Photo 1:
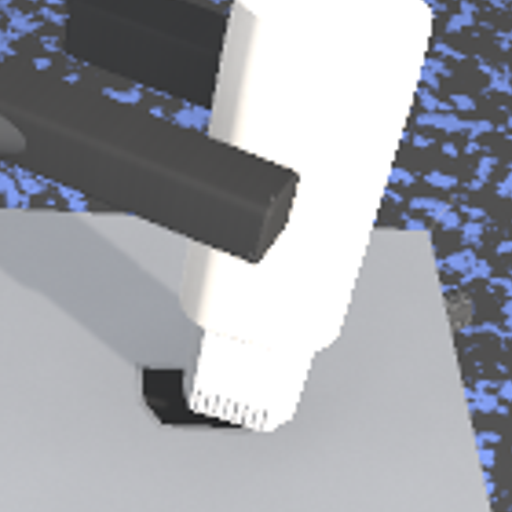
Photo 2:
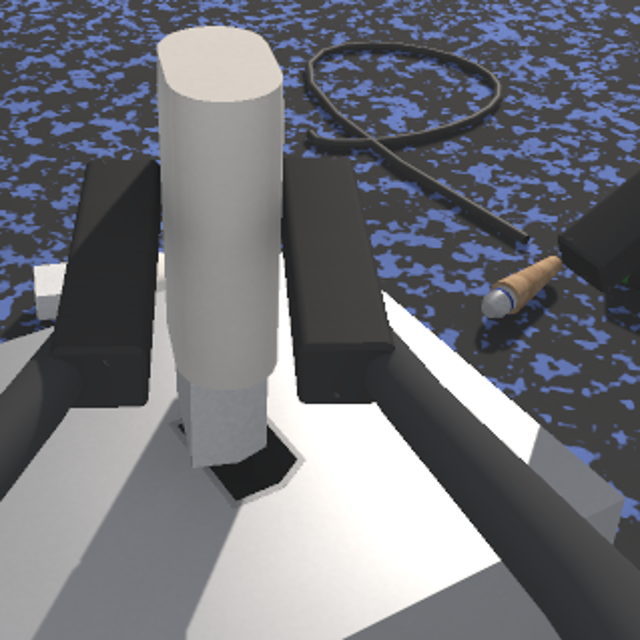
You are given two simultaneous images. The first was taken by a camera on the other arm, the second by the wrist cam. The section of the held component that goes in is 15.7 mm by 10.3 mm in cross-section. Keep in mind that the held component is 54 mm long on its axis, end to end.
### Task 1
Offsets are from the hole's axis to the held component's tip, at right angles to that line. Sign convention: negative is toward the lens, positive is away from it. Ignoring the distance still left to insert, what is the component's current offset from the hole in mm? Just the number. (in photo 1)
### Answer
1.3
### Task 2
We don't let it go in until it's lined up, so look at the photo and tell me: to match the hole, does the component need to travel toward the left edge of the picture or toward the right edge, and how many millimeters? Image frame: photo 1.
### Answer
Toward the left edge, 4.8 mm
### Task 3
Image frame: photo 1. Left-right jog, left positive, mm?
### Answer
4.8 mm
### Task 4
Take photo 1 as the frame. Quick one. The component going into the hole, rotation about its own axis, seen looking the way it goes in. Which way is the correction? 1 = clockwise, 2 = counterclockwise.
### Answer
2
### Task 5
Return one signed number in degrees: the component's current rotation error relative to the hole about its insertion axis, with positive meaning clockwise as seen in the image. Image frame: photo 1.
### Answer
20
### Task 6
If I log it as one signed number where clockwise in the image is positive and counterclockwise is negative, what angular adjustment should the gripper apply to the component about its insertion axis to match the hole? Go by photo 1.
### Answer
-20°
